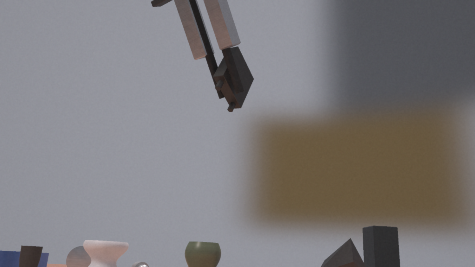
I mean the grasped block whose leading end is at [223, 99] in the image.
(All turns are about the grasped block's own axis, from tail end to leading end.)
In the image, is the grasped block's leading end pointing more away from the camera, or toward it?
Toward
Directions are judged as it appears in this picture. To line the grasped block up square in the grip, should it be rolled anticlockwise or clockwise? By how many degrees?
9° anticlockwise
